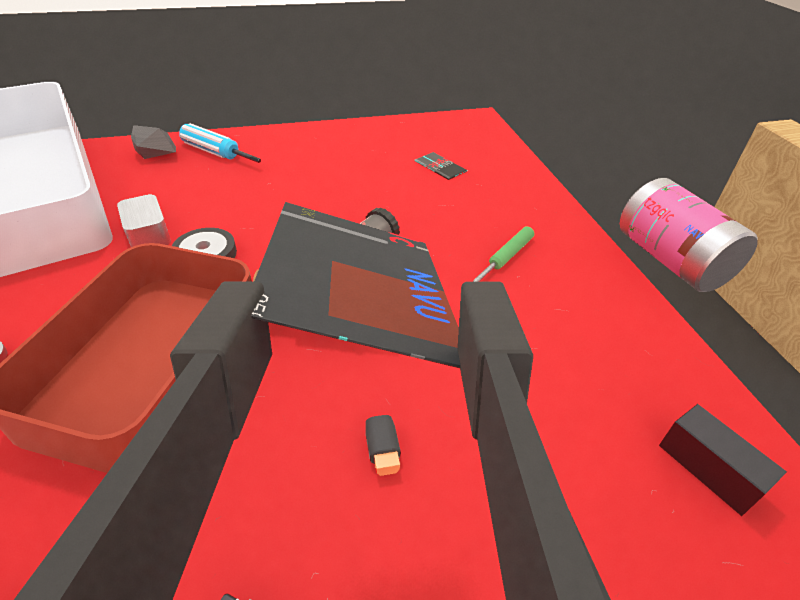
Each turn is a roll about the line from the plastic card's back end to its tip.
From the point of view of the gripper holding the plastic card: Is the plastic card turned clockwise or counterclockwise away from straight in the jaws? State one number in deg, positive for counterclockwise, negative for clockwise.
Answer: -19
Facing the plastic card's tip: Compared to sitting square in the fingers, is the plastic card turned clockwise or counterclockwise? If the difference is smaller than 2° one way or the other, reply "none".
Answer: Counterclockwise
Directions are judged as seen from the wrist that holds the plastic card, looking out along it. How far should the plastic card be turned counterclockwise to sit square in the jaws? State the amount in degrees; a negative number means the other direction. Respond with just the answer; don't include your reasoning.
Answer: 19
